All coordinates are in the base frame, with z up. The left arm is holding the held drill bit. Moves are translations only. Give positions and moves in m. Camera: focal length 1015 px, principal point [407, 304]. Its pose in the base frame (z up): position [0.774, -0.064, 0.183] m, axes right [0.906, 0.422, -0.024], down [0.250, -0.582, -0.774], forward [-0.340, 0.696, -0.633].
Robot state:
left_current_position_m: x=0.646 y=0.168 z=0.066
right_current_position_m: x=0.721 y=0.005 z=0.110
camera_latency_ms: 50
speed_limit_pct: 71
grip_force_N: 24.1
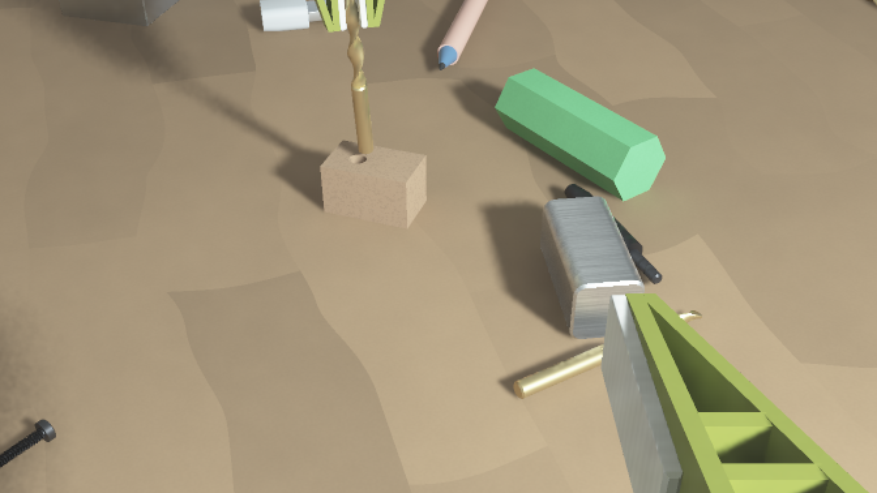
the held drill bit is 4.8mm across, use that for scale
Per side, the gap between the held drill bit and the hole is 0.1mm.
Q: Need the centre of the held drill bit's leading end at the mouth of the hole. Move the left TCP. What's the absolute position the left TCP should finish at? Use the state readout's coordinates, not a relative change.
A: x=0.644 y=0.166 z=0.063
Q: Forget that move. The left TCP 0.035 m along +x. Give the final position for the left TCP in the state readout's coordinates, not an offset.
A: x=0.681 y=0.168 z=0.066
